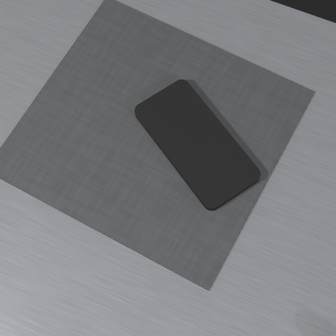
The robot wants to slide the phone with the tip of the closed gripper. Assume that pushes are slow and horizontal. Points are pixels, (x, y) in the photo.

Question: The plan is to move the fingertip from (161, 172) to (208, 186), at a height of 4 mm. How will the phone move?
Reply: It slides, and turns counterclockwise by about 15° (seen from above).
